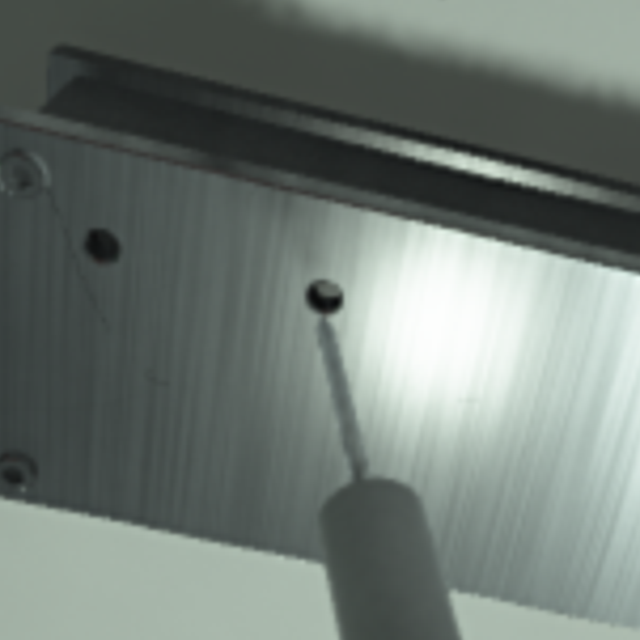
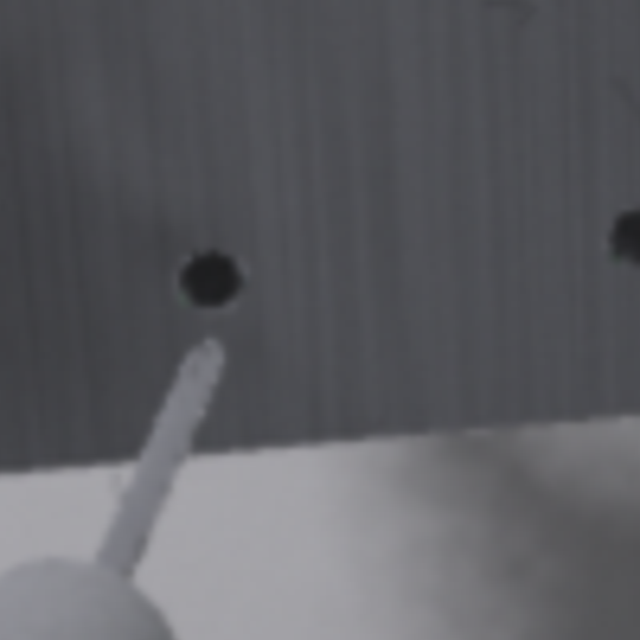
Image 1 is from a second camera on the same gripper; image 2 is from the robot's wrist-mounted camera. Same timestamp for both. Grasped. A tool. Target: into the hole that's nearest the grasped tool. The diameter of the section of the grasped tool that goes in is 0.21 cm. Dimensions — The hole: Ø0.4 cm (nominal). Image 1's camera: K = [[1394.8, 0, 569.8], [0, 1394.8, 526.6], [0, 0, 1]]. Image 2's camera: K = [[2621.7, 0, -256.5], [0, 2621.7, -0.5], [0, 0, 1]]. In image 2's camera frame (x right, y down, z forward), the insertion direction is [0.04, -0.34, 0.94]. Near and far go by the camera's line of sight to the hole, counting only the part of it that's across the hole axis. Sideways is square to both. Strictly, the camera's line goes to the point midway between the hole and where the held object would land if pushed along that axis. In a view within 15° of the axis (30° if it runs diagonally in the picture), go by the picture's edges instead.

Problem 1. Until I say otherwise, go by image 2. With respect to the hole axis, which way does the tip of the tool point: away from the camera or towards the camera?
away

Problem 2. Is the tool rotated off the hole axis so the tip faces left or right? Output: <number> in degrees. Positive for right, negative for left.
17

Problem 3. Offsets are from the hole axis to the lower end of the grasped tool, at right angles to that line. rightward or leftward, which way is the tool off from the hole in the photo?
leftward

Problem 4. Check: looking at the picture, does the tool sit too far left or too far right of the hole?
Too far left
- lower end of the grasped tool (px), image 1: [321, 315]
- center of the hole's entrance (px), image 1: [324, 297]
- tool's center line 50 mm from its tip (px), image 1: [394, 614]
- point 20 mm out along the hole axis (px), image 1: [293, 376]
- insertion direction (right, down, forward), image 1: [0.02, -0.56, 0.83]
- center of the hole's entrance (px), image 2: [211, 282]
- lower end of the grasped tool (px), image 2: [215, 340]
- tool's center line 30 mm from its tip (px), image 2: [105, 586]
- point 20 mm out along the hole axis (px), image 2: [258, 441]
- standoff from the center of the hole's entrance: 6.2 mm
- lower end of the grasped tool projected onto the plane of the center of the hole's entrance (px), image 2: [202, 295]
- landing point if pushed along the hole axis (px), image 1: [330, 292]

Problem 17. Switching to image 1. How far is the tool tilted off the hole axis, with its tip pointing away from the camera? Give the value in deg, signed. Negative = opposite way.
0
